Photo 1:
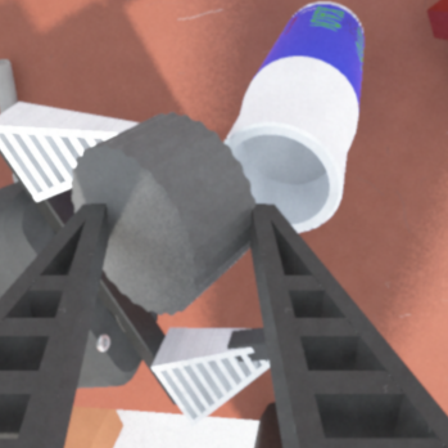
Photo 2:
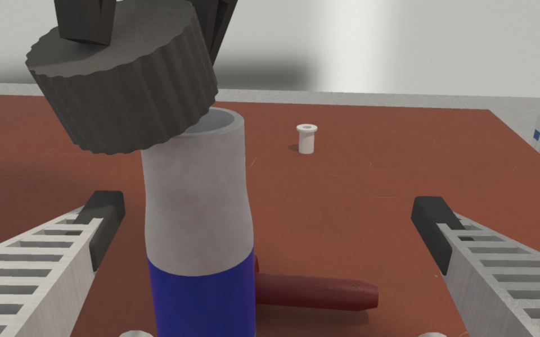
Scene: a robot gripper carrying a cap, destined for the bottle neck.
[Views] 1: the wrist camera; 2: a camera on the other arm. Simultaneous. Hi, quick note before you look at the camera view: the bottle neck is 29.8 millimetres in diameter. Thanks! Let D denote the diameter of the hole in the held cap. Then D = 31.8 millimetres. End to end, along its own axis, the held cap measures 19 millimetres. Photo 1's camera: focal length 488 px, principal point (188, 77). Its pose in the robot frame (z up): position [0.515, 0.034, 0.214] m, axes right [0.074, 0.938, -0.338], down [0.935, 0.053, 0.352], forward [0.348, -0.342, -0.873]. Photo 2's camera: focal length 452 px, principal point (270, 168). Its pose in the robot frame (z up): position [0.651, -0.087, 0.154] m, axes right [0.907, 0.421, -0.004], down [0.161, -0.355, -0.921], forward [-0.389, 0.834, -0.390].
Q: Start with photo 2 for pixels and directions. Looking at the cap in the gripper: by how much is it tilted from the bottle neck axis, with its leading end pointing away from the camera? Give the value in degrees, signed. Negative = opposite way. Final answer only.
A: 16
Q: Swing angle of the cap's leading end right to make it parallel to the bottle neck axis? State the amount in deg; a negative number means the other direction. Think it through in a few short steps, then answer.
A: Leading end at (144, 104)
10 mm back along its center line: (128, 68)
If it were straight, that would be at (139, 63)
The difference has a component of 11.0 px left
At about 4.46 px/mm, that's 11.0 / 4.46 = 2.5 mm
Its rear end leans asin(2.5 / 10) = 14° that way, so its leading end points right
Answer: -14
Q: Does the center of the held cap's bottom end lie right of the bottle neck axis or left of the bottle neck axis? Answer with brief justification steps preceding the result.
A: Leading end at (144, 104), bottle neck at (191, 119)
Gap along the axis ≈ 8.7 mm
Pushed straight on, it lands at (148, 138)
Its miss has a component of 45.0 px left
Scale that way ≈ 3.81 px/mm
Offset = 45.0 / 3.81 = 11.8 mm
Answer: left
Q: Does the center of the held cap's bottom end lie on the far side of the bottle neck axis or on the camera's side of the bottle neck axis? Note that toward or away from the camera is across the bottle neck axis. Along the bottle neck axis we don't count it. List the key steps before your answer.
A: Photo 2: leading end at (144, 104), bottle neck at (191, 119)
Photo 1: leading end at (189, 188), bottle neck at (275, 181)
Let g be the gap along the axis, d the offset away from photo 2's camera, and s the offset to the right in photo 2
s ≈ -11.8 mm
In photo 2 it looks 4.2 mm out along the axis: 0.96 g + 0.28 d + 0.01 s = 4.2
In photo 1 it looks 8.5 mm out along the axis: 0.56 g - 0.67 d + 0.49 s = 8.5
Solving: g = 8.6 mm, d = -14.1 mm
Answer: camera's side
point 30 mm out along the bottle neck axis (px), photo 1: (245, 270)
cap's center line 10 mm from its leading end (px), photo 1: (159, 209)
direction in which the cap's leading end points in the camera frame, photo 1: [0.66, -0.28, 0.70]
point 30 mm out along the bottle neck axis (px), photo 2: (183, 8)
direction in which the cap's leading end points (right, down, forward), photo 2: [0.18, 0.73, 0.66]
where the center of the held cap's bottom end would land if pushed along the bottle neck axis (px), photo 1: (201, 169)
